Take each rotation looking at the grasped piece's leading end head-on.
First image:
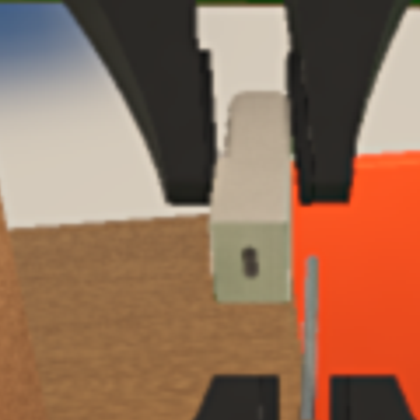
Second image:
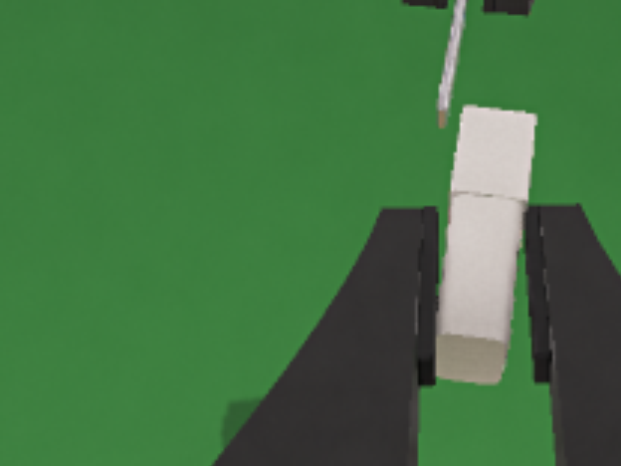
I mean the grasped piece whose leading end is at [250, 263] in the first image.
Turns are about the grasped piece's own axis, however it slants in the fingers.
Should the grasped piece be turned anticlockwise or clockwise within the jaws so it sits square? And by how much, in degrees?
4.7° clockwise
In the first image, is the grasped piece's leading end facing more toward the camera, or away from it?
toward
